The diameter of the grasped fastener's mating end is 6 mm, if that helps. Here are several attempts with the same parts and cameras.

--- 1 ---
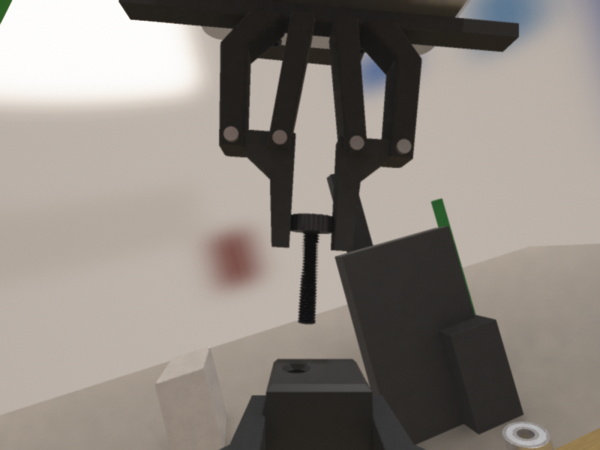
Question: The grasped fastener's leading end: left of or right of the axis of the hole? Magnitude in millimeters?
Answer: 3.2 mm right
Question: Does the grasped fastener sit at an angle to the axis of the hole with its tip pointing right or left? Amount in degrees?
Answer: 3° left
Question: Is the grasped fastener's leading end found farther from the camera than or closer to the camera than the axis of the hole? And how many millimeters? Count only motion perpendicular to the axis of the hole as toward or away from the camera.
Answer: 1.5 mm farther
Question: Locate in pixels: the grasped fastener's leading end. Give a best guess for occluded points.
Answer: (306, 322)
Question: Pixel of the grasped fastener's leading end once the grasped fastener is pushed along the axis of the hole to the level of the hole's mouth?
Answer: (306, 366)
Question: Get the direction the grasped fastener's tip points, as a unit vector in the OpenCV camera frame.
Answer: [-0.06, 0.99, -0.09]

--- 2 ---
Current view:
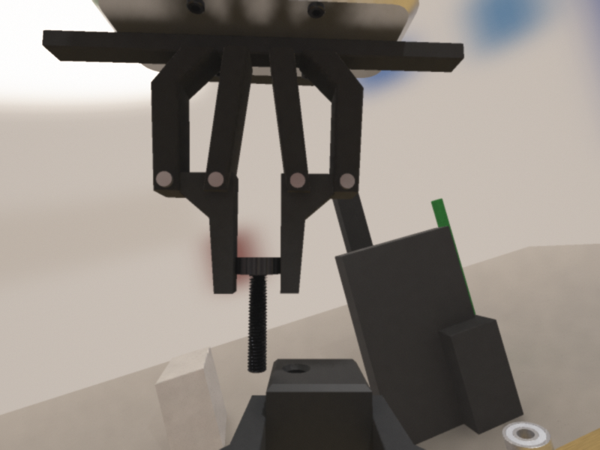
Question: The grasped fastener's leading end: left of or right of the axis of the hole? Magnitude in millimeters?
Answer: 12.2 mm left
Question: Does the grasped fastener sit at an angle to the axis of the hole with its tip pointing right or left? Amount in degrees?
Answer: 0°
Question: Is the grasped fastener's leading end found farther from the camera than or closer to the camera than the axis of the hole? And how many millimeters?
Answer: 1.4 mm closer
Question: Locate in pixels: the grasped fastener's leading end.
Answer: (257, 370)
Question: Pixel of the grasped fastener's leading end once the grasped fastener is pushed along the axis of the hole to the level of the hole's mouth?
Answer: (257, 370)
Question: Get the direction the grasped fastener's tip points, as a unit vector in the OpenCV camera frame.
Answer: [0.00, 1.00, -0.10]

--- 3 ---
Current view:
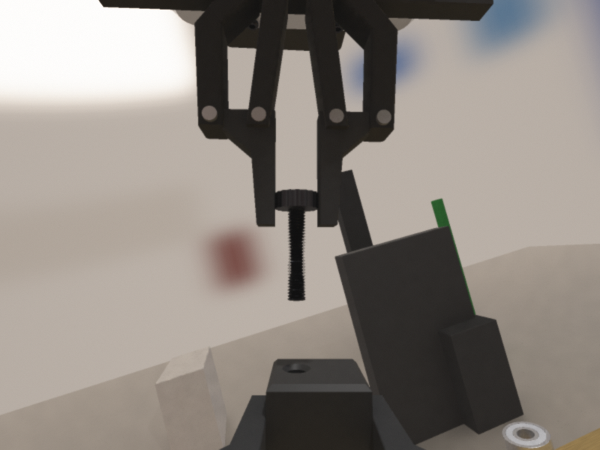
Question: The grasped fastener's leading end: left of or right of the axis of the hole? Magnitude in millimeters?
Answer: 0.0 mm
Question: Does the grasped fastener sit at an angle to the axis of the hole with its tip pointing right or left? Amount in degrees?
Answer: 0°
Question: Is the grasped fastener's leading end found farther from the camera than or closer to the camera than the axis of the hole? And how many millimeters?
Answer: 0.0 mm
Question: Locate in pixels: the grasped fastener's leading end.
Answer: (296, 299)
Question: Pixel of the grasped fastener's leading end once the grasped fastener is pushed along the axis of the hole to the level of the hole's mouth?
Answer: (296, 368)
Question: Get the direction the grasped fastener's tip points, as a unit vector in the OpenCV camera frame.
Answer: [0.00, 1.00, -0.10]

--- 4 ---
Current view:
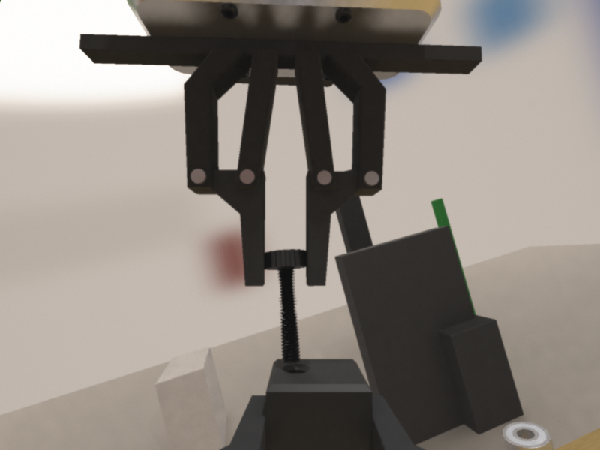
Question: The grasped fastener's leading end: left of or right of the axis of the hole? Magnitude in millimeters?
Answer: 1.6 mm left
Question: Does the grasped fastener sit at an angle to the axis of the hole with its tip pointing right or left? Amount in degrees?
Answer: 4° right
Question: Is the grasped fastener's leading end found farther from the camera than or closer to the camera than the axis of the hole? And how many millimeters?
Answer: 0.1 mm closer
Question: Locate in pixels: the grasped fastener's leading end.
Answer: (291, 361)
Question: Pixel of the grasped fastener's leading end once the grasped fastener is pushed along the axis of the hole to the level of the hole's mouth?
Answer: (291, 368)
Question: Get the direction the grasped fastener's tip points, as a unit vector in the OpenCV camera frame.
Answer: [0.07, 0.98, -0.20]
